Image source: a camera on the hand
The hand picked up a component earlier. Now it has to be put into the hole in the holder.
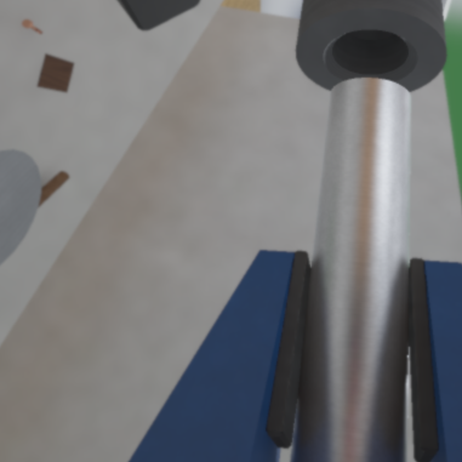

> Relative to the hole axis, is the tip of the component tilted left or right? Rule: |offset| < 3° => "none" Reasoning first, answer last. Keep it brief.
Tip at [370, 97]
50 mm back along its center line: [354, 366]
If it were straight, that would be at [363, 369]
The difference has a component of 9.9 px left
At about 6.22 px/mm, that's 9.9 / 6.22 = 1.6 mm
Its rear end leans asin(1.6 / 50) = 2° that way, so its tip points right
Answer: none

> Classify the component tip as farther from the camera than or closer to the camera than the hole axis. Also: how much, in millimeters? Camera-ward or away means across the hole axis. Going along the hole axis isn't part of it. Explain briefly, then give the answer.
Tip at [370, 97], hole at [369, 60]
Gap along the axis ≈ 10.8 mm
Pushed straight in, it lands at [371, 58]
Its miss has a component of 2.1 px closer to the camera
Scale that way ≈ 2.53 px/mm
Offset = 2.1 / 2.53 = 0.8 mm
Answer: Closer, 0.8 mm

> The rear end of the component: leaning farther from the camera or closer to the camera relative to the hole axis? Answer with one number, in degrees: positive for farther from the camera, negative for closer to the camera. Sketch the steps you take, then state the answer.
If it were straight, the component would be seen about 59° from end-on
It's seen about 63° from end-on
Its rear end leans 63 - 59 = 4° farther from the camera, so its tip points closer to the camera
Answer: 4

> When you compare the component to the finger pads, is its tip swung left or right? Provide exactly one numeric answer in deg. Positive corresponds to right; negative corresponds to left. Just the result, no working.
2
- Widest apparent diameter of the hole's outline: 77 px
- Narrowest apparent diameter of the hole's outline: 46 px
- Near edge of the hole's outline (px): [370, 35]
